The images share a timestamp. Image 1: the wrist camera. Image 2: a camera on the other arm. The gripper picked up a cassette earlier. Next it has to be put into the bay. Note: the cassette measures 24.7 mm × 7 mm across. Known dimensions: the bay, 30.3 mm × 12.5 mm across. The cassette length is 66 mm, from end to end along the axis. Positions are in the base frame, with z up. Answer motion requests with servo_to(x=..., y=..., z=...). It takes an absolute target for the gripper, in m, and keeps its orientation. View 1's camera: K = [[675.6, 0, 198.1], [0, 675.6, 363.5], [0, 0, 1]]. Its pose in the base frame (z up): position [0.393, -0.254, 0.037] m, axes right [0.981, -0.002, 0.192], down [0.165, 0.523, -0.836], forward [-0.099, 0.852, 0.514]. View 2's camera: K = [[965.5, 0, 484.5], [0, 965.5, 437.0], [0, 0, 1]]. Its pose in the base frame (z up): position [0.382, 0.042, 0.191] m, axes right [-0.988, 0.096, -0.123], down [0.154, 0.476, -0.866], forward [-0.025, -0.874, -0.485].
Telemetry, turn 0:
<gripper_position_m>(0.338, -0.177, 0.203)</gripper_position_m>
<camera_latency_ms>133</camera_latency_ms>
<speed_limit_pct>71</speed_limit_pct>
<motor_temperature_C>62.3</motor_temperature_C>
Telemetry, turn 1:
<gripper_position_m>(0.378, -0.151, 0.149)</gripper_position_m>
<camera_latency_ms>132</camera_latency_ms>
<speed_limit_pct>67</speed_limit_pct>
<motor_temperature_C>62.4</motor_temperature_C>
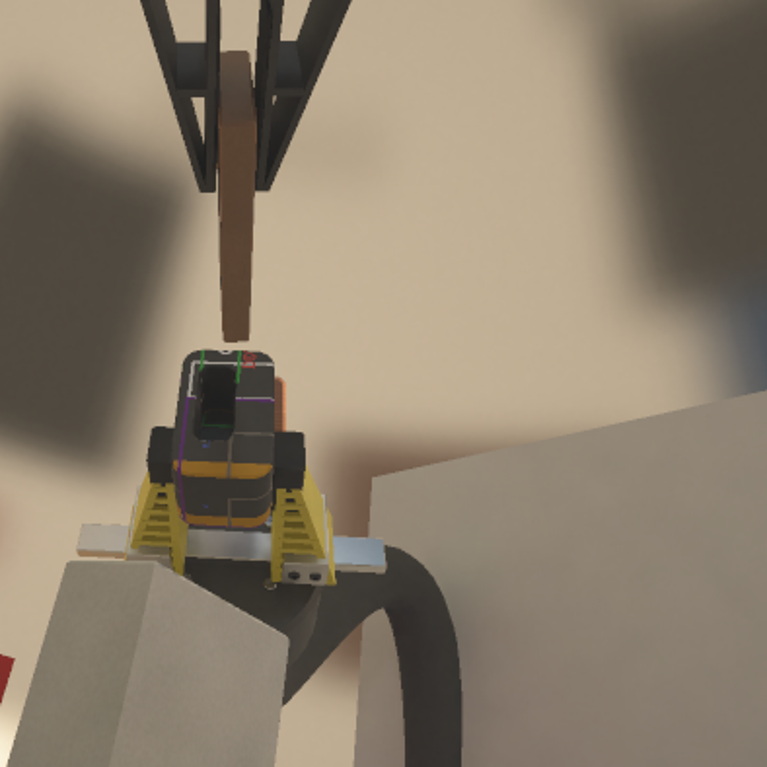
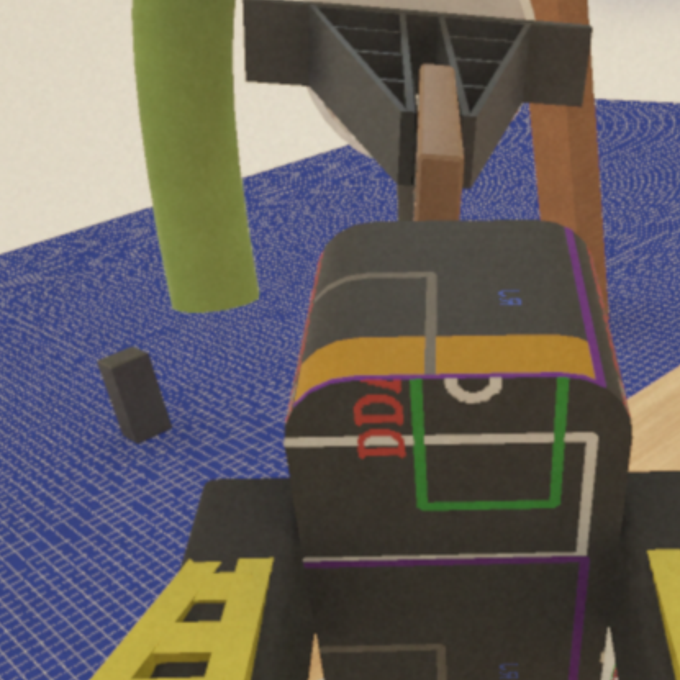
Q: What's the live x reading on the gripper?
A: 0.378 m
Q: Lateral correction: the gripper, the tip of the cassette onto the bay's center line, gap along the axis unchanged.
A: servo_to(x=0.372, y=-0.151, z=0.148)
